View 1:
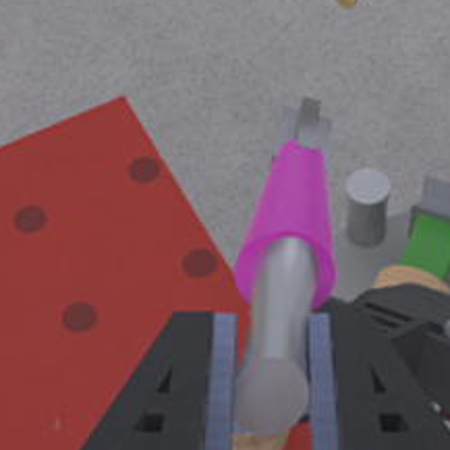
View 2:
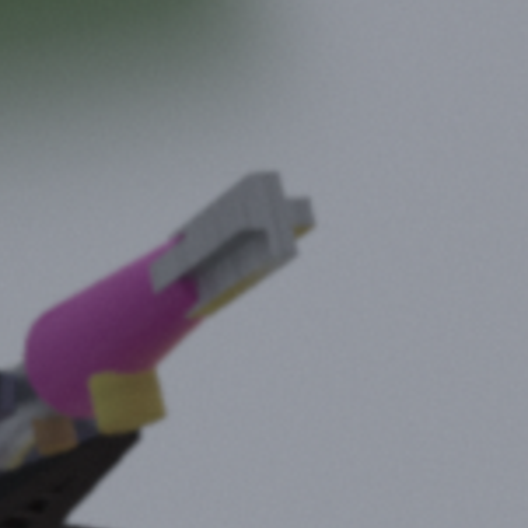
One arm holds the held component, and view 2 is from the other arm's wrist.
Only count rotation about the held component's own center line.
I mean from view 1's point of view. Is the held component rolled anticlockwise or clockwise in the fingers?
Clockwise
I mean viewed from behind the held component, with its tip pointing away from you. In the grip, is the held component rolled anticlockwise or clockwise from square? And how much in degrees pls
Clockwise, 16°
